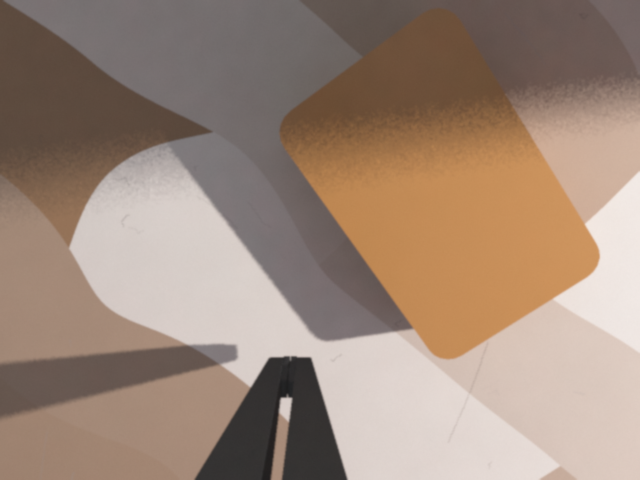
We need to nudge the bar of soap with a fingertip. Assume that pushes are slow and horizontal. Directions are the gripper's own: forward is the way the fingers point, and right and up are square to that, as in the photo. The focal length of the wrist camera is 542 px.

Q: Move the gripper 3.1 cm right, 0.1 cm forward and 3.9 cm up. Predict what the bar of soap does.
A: It slides along with almost no turn.
